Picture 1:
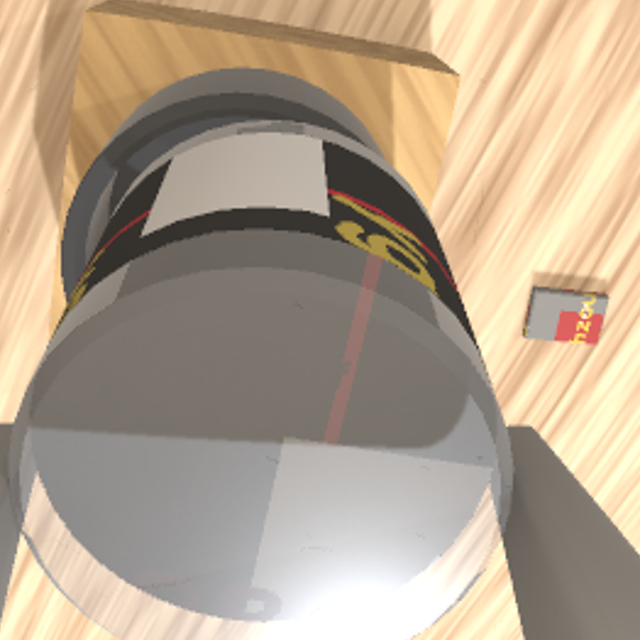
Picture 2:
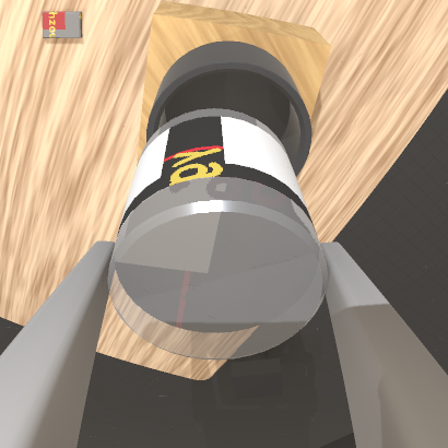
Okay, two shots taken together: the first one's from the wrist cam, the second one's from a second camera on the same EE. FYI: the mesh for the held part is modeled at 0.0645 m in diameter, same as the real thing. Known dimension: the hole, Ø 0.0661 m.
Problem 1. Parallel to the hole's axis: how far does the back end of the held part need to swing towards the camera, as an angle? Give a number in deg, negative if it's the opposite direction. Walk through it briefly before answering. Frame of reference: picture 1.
If it were straight, the held part would be seen about 21° from end-on
It's seen about 24° from end-on
Its back end leans 24 - 21 = 3° away from the camera, so its leading end points towards the camera
Answer: 3
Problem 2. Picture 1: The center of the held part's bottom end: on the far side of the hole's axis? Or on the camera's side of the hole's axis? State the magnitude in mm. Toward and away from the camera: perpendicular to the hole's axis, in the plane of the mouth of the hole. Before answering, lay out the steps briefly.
Picture 1: leading end at (271, 285), hole at (237, 272)
Picture 2: leading end at (213, 179), hole at (229, 141)
Let g be the gap along the axis, d the offset away from picture 1's camera, and s the offset to the right in picture 1
s ≈ 6.8 mm
In picture 1 it looks 1.9 mm out along the axis: 0.35 g + 0.94 d - 0.05 s = 1.9
In picture 2 it looks 15.3 mm out along the axis: 0.47 g - 0.88 d - 0.1 s = 15.3
Solving: g = 22.7 mm, d = -6.1 mm
Answer: 6.1 mm to the camera's side
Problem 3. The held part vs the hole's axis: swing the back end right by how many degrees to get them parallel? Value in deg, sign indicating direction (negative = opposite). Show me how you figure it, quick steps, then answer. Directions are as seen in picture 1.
Leading end at (271, 285)
50 mm back along its center line: (263, 432)
If it were straight, that would be at (271, 416)
The difference has a component of 7.7 px left
At about 7.16 px/mm, that's 7.7 / 7.16 = 1.1 mm
Its back end leans asin(1.1 / 50) = 1° that way, so its leading end points right
Answer: 1
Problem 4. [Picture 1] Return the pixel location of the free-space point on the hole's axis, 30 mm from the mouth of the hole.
(232, 330)
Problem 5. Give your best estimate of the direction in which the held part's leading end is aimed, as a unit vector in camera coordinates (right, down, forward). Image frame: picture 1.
[0.03, -0.42, 0.91]
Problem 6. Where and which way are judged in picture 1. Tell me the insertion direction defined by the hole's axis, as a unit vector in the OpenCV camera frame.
[0.01, -0.38, 0.93]
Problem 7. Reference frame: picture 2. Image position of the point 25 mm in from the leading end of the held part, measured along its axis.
(215, 213)
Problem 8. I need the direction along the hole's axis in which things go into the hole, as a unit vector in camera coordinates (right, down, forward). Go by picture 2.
[0.00, -0.55, 0.83]
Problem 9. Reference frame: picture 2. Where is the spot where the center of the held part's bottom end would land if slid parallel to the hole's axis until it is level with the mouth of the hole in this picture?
(214, 152)
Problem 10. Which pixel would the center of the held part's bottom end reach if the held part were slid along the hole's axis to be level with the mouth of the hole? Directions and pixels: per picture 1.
(271, 246)
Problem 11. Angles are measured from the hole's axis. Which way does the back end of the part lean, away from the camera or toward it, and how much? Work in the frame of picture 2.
Toward the camera, 3 degrees.
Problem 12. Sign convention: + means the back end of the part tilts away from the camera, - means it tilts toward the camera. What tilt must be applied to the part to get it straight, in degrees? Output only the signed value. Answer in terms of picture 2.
+3
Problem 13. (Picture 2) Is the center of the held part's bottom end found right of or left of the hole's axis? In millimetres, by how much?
7.2 mm left
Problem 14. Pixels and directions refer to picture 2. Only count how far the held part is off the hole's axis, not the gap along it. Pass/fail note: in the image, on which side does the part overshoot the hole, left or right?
Left
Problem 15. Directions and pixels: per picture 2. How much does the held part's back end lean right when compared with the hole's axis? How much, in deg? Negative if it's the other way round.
1
